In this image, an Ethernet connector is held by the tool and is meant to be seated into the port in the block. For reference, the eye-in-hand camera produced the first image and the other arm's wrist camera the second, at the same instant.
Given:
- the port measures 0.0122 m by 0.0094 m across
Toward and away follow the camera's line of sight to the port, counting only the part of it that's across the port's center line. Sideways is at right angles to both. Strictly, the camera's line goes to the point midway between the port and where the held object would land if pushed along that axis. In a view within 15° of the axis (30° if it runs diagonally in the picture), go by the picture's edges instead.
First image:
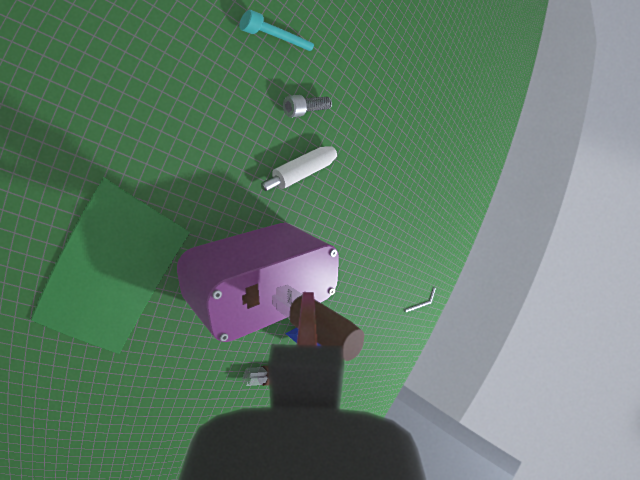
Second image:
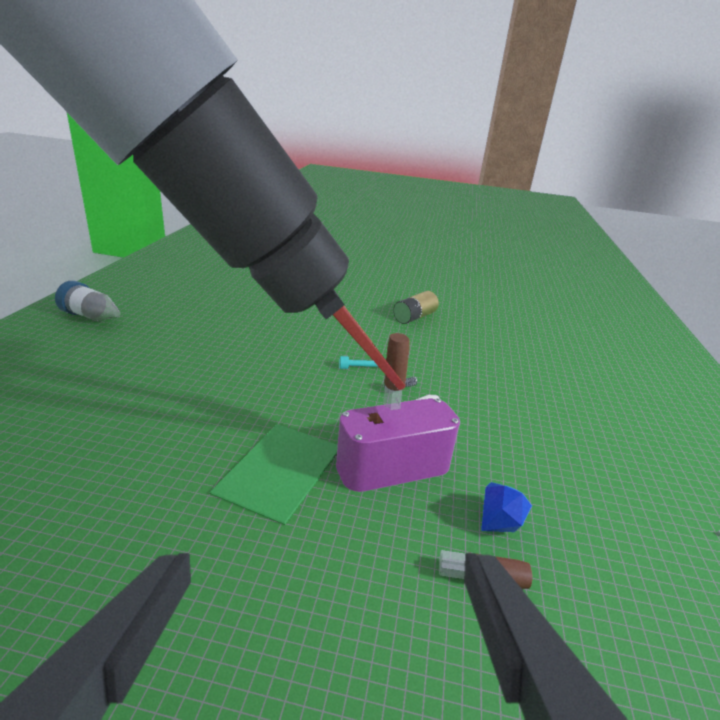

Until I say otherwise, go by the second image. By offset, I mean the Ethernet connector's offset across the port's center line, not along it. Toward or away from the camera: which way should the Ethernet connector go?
Toward the camera

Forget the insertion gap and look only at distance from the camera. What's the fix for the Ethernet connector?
Move it toward the camera.

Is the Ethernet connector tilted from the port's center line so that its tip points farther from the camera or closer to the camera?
Closer

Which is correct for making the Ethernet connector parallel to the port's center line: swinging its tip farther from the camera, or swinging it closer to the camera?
Farther

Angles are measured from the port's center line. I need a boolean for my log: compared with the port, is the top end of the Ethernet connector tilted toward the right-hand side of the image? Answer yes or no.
no

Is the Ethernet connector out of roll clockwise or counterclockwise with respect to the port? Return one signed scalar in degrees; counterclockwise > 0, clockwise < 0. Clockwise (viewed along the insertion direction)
-4

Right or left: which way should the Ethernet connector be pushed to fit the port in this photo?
It should be pushed to the left.

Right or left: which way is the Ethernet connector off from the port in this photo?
It's off to the right.
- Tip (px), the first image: (281, 296)
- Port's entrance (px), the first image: (252, 296)
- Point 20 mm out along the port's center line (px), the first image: (275, 316)
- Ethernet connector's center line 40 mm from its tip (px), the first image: (338, 335)
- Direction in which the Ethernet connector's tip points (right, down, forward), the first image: [-0.63, -0.27, 0.73]
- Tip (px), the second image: (392, 405)
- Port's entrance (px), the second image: (376, 418)
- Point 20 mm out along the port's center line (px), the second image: (379, 393)
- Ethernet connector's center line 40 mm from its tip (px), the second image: (398, 350)
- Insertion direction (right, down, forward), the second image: [-0.09, 0.86, 0.50]
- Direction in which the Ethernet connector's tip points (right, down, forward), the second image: [-0.06, 0.89, 0.45]
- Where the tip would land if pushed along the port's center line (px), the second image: (390, 415)
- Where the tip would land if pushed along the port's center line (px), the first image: (271, 289)

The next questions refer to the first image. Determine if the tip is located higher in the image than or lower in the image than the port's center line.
Higher

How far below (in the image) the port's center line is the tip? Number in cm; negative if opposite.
-0.86
